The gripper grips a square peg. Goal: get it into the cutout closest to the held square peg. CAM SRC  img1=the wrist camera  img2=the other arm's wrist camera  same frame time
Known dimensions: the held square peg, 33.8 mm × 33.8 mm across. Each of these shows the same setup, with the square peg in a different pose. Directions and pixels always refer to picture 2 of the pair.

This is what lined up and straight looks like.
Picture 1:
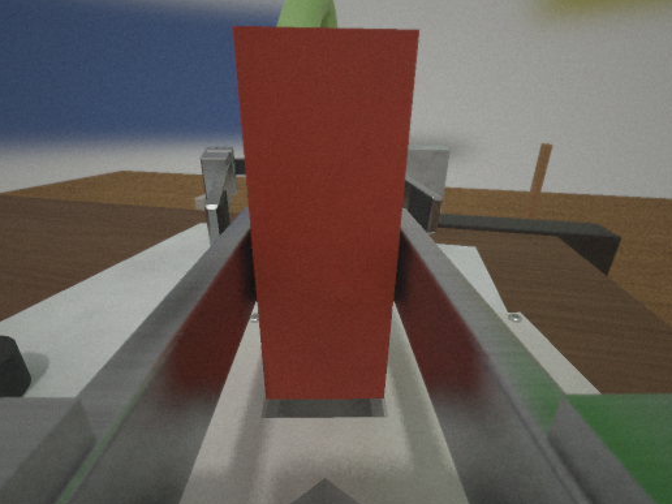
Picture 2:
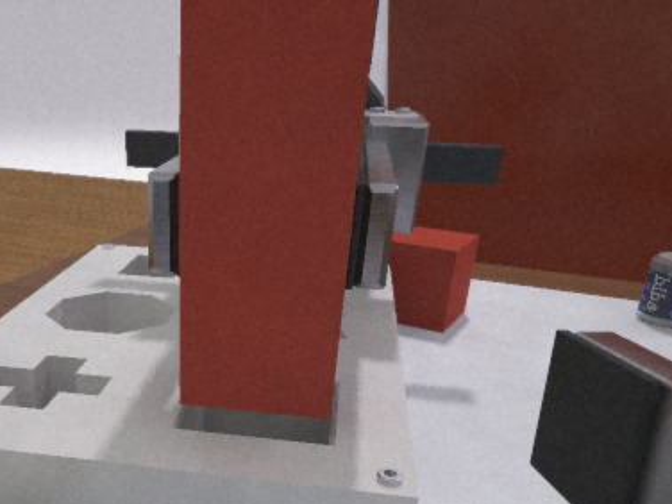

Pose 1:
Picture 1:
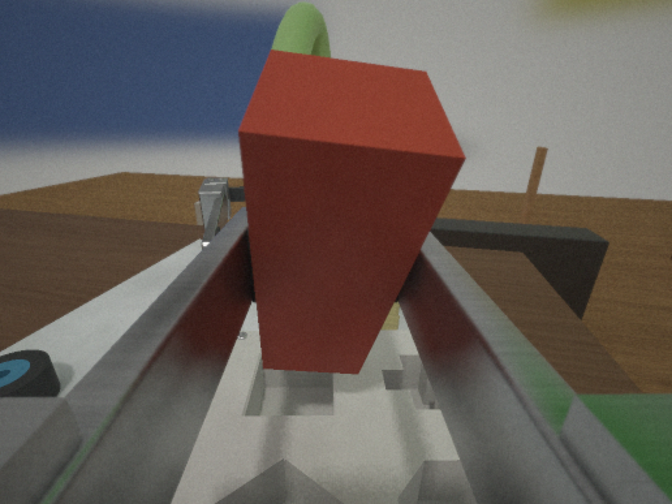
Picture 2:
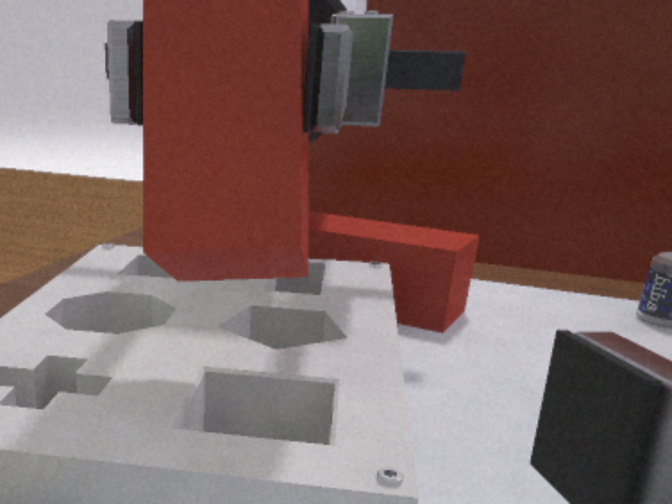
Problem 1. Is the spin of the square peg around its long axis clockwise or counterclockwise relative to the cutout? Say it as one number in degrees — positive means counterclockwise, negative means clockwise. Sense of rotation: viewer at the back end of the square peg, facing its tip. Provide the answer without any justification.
0
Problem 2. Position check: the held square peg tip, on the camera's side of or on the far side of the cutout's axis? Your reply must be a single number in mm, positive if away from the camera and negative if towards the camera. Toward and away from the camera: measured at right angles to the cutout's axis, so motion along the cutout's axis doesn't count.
6.8
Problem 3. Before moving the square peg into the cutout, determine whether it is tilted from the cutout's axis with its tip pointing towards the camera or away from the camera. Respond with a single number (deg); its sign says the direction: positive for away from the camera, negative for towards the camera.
-27
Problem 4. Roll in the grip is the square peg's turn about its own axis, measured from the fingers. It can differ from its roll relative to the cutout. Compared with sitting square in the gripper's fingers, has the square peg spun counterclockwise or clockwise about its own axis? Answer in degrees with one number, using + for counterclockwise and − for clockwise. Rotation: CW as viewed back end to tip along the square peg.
-1
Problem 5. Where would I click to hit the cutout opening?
(261, 401)
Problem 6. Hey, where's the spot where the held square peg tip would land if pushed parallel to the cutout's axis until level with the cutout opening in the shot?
(227, 388)

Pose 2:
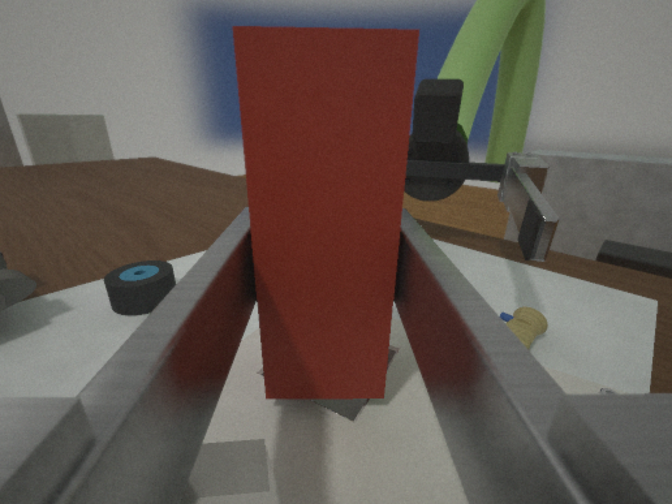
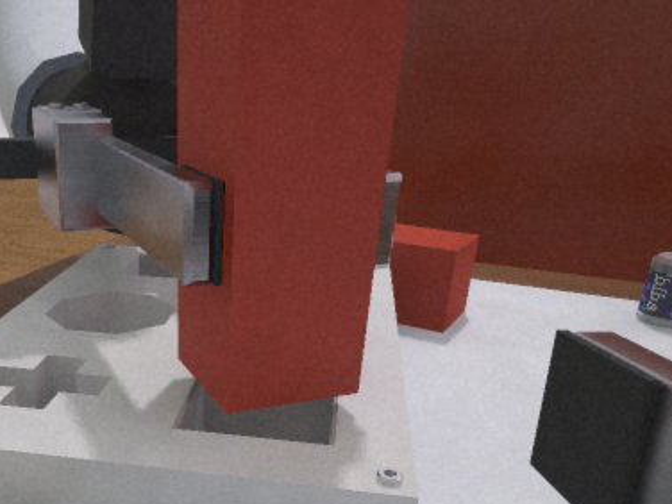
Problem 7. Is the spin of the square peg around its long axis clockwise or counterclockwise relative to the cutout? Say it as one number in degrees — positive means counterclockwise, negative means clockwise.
32
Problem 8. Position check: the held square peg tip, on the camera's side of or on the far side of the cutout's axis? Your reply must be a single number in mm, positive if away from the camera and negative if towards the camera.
5.3
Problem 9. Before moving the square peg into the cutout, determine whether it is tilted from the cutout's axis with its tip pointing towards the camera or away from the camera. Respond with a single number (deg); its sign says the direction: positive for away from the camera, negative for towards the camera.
0
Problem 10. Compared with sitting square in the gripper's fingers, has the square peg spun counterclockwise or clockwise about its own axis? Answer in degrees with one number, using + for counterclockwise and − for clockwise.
0
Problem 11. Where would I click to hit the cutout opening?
(261, 401)
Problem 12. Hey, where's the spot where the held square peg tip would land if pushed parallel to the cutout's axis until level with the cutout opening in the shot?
(262, 392)

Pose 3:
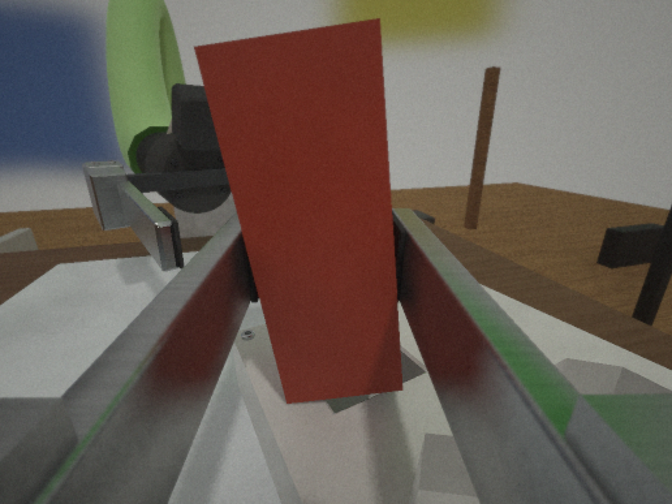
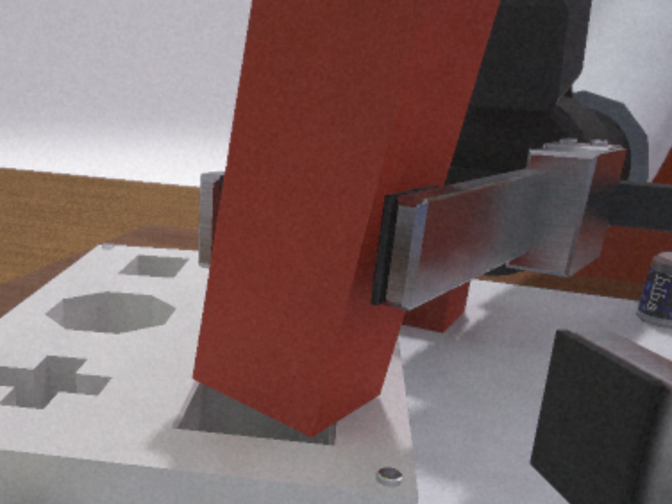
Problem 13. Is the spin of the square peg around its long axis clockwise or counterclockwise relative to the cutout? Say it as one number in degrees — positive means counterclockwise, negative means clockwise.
-27
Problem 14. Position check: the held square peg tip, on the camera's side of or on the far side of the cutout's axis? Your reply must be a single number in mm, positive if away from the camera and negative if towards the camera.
1.4
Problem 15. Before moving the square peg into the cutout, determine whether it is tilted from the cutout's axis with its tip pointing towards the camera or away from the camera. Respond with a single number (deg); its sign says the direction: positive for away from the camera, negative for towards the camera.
1
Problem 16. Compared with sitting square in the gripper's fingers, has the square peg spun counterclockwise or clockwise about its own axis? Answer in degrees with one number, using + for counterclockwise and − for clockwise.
0
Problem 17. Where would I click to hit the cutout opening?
(261, 401)
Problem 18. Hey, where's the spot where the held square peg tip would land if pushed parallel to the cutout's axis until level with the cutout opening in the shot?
(287, 400)
